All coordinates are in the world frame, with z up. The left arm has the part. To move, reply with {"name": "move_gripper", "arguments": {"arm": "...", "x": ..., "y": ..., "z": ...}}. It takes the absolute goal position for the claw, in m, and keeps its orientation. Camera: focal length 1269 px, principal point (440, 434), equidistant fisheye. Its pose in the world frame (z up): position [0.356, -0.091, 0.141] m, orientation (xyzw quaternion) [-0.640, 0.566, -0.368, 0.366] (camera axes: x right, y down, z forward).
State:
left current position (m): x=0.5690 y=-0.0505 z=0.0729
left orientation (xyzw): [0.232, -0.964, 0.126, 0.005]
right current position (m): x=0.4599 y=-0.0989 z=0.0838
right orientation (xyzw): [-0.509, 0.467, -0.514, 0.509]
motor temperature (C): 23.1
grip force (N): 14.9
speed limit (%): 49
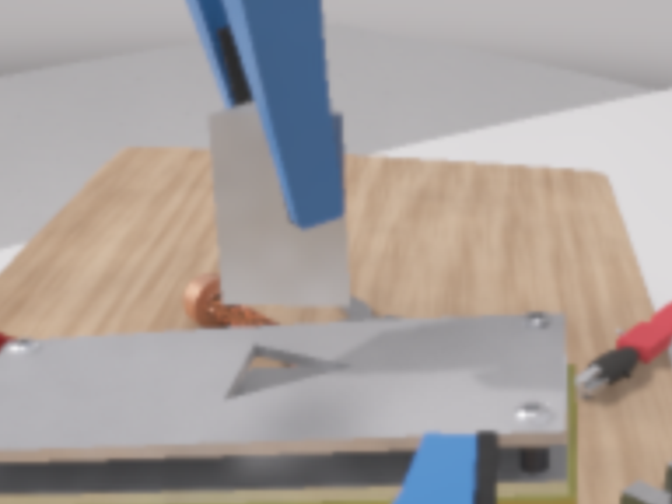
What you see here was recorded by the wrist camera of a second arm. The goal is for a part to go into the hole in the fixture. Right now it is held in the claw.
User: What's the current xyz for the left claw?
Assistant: x=0.5690 y=-0.0505 z=0.0729

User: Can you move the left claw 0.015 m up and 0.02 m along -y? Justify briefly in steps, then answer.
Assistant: Now at x=0.5690 y=-0.0505 z=0.0729
Move by x=0.0000 y=-0.0200 z=0.0150
x: 0.5690 + 0.0000 = 0.5690
y: -0.0505 - 0.0200 = -0.0705
z: 0.0729 + 0.0150 = 0.0879
Answer: {"name": "move_gripper", "arguments": {"arm": "left", "x": 0.5690, "y": -0.0705, "z": 0.0879}}
